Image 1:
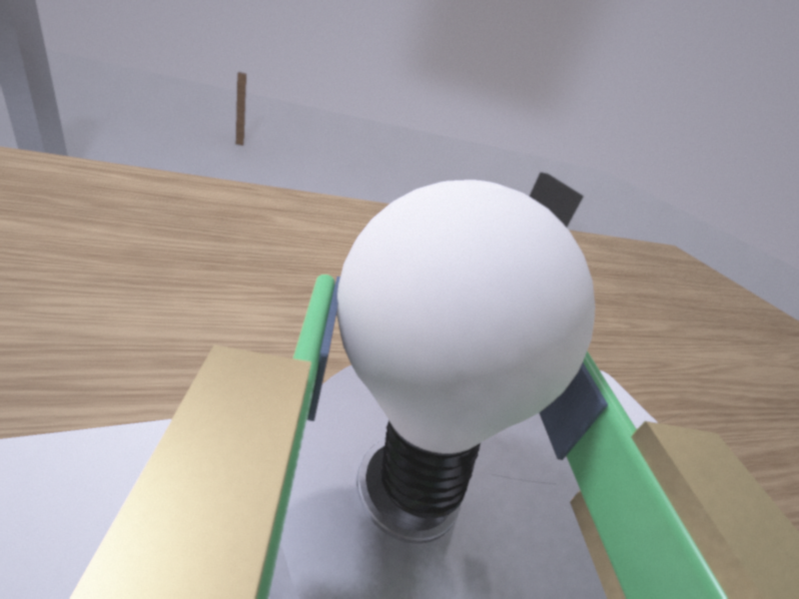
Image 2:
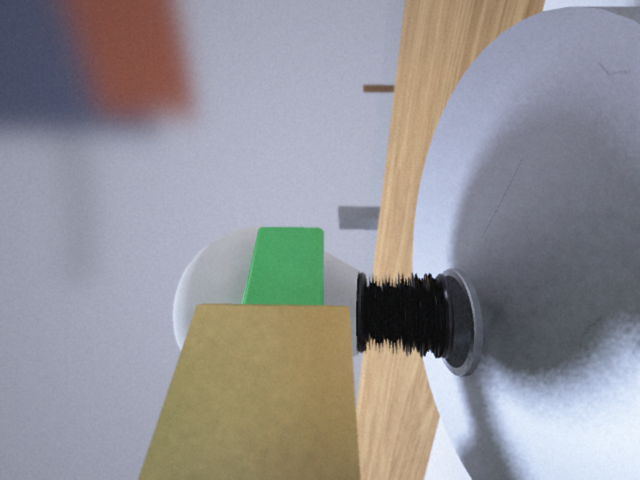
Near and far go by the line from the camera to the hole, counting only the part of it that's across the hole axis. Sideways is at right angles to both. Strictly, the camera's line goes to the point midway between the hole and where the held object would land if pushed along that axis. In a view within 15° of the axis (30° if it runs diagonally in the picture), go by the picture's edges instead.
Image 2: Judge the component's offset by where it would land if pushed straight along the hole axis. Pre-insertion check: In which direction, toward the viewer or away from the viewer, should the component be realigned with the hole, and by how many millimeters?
Away from the viewer, 3 mm
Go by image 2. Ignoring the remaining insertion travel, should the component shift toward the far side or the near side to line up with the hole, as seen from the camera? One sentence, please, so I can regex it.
It should shift toward the far side.
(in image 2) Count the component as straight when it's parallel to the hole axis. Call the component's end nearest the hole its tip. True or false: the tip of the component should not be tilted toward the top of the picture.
False
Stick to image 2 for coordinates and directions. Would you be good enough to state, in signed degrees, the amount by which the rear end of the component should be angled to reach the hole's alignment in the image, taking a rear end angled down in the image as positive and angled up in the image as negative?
+2°
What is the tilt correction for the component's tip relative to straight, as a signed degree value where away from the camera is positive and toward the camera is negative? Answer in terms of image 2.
+11°
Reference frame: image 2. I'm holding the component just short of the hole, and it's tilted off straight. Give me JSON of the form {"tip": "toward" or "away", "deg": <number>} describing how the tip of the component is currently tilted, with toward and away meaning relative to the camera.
{"tip": "toward", "deg": 11}
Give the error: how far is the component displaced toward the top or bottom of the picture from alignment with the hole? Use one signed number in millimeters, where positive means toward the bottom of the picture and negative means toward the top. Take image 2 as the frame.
-2 mm
